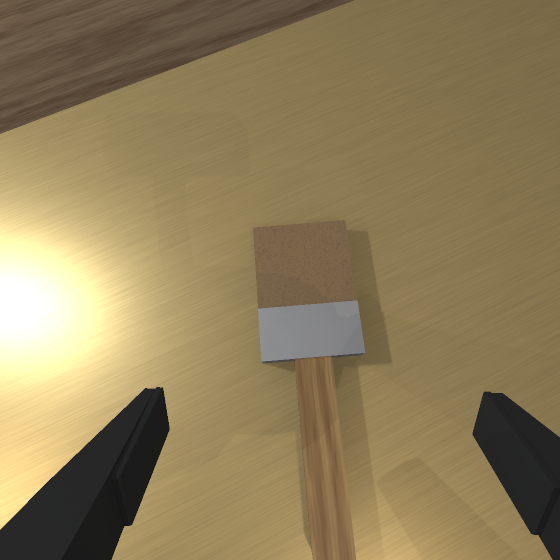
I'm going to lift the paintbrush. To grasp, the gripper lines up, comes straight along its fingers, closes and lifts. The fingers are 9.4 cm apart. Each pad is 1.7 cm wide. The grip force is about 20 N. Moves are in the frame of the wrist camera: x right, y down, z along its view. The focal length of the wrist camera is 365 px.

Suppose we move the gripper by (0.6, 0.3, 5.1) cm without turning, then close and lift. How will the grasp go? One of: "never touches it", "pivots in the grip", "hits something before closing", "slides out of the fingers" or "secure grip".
never touches it
